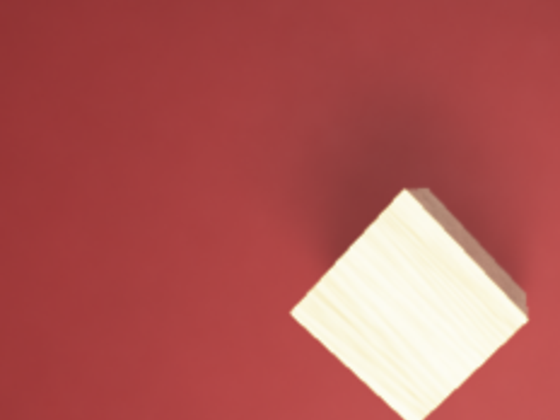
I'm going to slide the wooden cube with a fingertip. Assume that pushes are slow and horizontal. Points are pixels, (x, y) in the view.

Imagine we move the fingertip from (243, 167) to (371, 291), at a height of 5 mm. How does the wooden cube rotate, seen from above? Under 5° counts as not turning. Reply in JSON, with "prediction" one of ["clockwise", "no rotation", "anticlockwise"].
{"prediction": "anticlockwise"}
